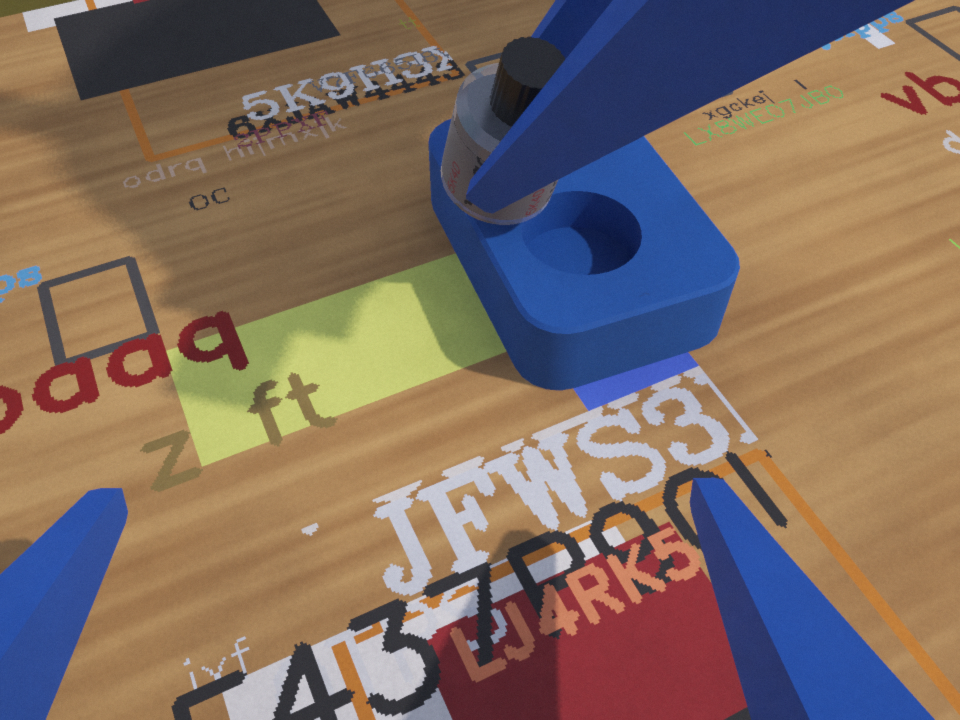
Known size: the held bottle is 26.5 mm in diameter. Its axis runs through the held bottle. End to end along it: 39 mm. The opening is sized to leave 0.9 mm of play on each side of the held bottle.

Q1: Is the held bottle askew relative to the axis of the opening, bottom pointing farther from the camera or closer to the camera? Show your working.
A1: If it were straight, the held bottle would be seen about 50° from end-on
It's seen about 38° from end-on
Its top leans 50 - 38 = 12° closer to the camera, so its bottom points farther from the camera
Final answer: Farther
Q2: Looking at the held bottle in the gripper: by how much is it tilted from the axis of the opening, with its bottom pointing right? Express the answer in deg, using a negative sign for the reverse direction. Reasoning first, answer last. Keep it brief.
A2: Bottom at [495, 182]
30 mm back along its center line: [524, 93]
If it were straight, that would be at [498, 69]
The difference has a component of 28.2 px right
At about 4.87 px/mm, that's 28.2 / 4.87 = 5.8 mm
Its top leans asin(5.8 / 30) = 11° that way, so its bottom points left
Final answer: -11
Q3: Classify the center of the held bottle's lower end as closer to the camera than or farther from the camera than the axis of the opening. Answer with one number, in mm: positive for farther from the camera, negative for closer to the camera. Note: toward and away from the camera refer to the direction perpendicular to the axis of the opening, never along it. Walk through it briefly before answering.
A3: Bottom at [495, 182], opening at [581, 231]
Gap along the axis ≈ 7.3 mm
Pushed straight in, it lands at [495, 205]
Its miss has a component of 19.5 px farther from the camera
Scale that way ≈ 2.89 px/mm
Offset = 19.5 / 2.89 = 6.7 mm
Final answer: 6.7
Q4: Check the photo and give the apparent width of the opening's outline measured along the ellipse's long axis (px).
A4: 120
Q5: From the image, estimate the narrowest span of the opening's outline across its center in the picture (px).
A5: 83
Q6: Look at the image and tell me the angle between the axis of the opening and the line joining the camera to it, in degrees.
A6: 47
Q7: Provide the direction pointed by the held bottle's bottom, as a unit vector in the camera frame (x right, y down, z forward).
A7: [-0.18, 0.43, 0.88]
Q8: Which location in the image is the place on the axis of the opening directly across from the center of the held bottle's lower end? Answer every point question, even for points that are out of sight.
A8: [584, 207]
